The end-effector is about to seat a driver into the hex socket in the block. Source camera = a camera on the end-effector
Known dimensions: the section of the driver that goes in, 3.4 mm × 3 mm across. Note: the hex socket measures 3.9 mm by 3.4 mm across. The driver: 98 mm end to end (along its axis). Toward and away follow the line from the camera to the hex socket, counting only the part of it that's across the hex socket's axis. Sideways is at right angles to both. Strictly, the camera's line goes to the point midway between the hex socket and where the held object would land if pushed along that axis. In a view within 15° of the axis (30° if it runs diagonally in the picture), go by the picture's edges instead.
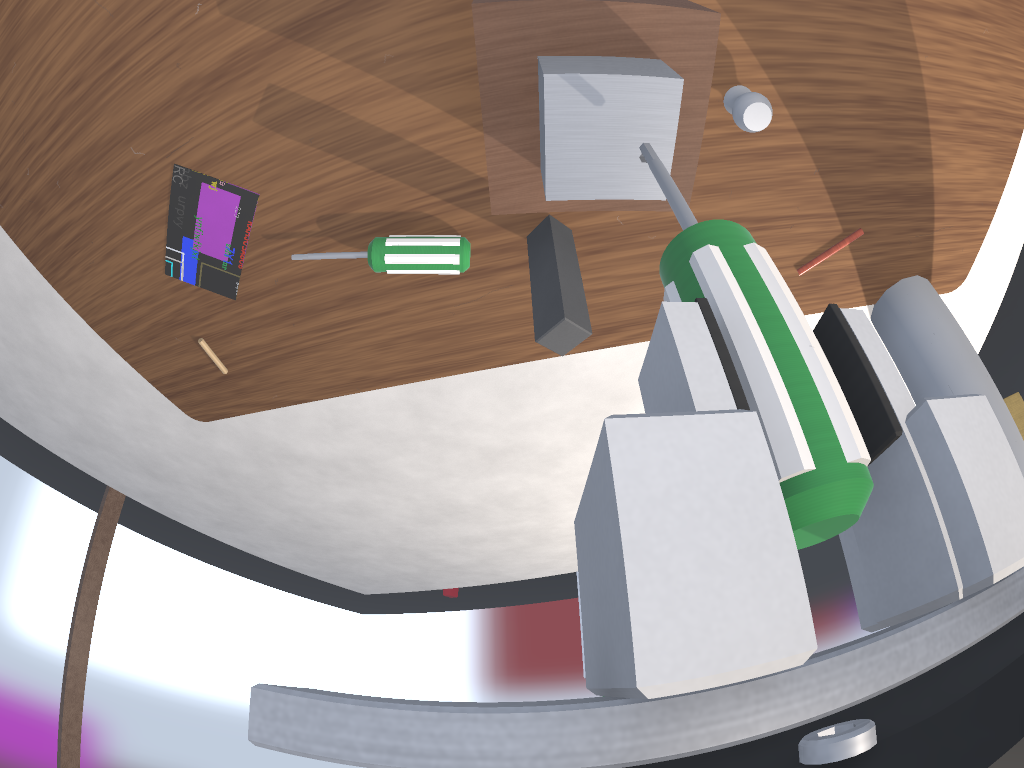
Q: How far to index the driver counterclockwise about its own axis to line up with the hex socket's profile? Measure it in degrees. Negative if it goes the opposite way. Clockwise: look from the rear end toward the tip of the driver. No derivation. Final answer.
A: 2.3
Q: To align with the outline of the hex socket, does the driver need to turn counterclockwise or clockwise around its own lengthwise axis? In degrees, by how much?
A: counterclockwise, 2.3°
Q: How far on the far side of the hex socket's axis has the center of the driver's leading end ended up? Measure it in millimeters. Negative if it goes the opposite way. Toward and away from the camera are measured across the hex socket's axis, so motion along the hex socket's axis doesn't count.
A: -6.4
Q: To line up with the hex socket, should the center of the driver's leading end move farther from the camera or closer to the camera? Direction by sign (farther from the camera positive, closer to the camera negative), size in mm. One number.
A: 6.4
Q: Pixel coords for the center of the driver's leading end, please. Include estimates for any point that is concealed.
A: (645, 147)
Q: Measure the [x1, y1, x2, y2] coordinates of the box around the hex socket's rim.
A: [639, 151, 652, 162]
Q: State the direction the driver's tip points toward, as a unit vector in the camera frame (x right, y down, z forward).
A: [-0.02, -0.80, 0.60]
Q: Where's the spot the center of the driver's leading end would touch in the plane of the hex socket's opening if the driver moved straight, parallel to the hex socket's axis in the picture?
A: (639, 137)
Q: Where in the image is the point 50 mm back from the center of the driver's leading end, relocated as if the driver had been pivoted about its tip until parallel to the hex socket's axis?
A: (712, 269)
